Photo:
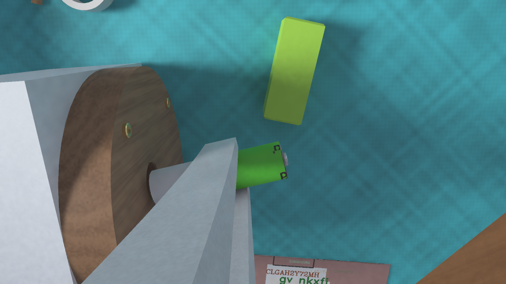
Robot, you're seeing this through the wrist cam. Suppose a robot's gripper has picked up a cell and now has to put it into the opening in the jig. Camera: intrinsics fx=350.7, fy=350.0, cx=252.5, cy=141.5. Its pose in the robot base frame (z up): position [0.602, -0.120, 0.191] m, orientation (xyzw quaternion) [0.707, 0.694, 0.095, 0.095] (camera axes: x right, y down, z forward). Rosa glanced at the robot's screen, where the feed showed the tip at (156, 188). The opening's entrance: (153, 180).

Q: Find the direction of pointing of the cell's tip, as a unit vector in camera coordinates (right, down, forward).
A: [-0.97, 0.23, 0.06]
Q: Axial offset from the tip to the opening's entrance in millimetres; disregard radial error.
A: 2.5 mm
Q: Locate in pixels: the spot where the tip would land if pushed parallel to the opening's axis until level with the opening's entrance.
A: (149, 189)
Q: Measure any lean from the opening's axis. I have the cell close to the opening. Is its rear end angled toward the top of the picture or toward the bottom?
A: Top
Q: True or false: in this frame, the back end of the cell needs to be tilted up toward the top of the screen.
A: False
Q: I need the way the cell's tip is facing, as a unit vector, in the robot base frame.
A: [0.22, -0.98, 0.00]
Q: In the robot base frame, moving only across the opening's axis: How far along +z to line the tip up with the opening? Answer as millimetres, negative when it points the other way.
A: -5.5
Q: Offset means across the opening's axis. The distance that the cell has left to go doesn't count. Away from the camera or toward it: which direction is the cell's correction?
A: Away from the camera.
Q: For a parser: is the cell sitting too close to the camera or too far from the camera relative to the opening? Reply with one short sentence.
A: It is too close to the camera.
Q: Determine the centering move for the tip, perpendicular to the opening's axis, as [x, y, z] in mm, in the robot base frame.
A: [-1.2, -0.1, -5.5]
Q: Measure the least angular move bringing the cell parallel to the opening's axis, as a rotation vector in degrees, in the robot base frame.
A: [0, 0, -10]
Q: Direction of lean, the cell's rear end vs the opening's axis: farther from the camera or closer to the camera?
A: closer
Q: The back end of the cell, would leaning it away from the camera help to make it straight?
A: Yes
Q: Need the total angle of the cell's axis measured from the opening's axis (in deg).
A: 10
